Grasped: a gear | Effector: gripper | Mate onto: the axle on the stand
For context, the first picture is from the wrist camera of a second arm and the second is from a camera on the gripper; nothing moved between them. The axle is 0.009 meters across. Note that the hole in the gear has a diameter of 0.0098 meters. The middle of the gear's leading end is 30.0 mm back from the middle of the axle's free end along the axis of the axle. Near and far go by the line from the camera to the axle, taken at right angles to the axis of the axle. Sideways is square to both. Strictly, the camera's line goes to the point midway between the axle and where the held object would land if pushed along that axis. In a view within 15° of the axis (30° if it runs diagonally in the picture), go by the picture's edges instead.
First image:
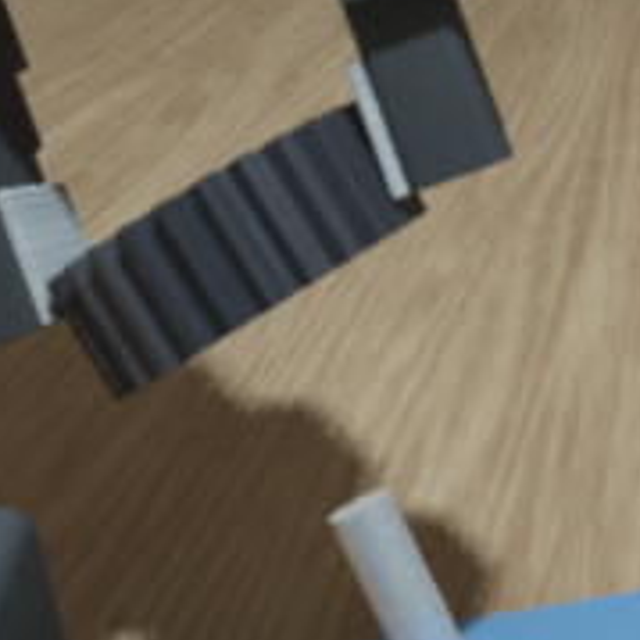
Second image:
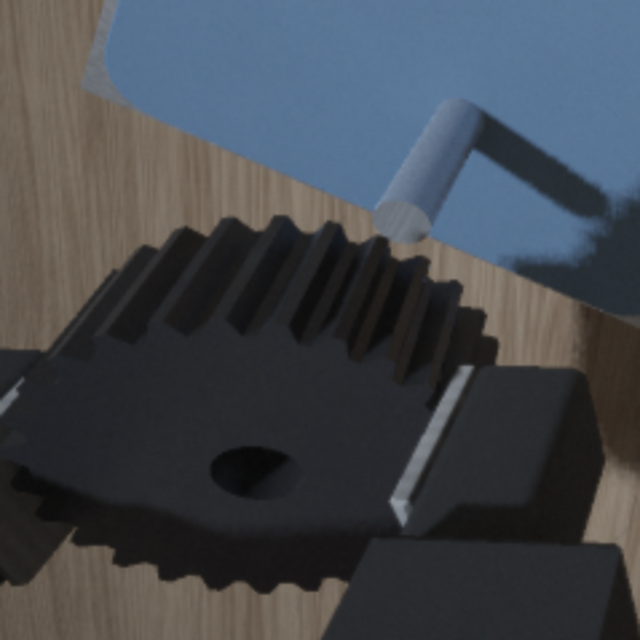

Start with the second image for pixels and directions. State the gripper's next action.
Swing the gear's rear end 4.3° to the left and 3.8° away from the viewer, pivoting on its leading end. Shift the gear 1.5 mm to the right and 1.3 mm toward the viewer. Then guide it straight on.
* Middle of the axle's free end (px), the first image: (358, 504)
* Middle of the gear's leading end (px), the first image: (276, 304)
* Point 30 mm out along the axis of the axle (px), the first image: (263, 310)
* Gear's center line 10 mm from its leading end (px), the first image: (238, 242)
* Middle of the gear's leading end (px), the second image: (309, 361)
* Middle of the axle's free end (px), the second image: (401, 222)
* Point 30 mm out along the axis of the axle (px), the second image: (323, 360)
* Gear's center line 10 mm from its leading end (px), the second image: (282, 420)
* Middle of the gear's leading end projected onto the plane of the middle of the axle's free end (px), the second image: (389, 223)
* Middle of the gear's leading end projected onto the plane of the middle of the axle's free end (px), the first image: (371, 498)
